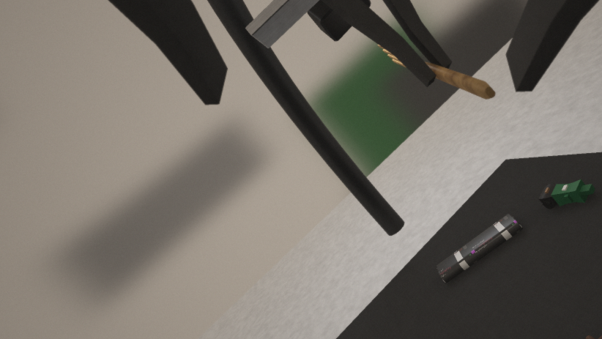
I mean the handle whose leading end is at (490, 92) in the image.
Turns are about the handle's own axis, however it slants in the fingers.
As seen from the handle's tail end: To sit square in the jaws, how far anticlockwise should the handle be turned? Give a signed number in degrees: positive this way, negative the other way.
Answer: 7
